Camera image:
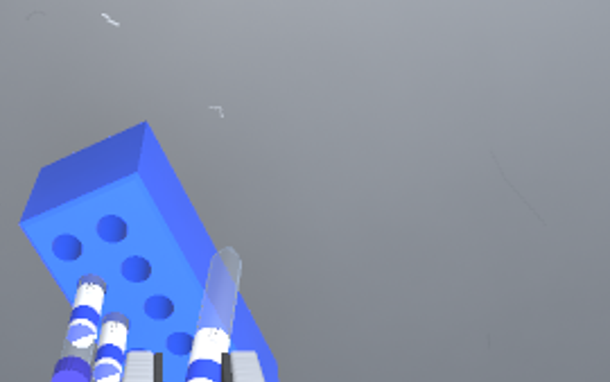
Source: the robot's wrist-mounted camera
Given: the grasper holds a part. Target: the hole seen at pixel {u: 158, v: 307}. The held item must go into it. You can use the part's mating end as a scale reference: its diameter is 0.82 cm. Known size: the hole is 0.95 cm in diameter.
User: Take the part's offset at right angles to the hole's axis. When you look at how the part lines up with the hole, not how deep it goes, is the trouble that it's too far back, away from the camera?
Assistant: No
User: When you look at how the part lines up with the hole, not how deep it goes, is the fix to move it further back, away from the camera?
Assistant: Yes
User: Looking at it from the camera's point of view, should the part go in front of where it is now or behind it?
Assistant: behind
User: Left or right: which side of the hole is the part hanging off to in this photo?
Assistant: right
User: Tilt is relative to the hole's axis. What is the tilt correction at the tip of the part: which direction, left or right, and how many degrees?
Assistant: Left, 6°
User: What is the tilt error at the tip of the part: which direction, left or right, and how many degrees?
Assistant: Right, 6°
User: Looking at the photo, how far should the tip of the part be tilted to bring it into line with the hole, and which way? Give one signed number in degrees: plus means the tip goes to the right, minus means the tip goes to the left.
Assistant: -6°
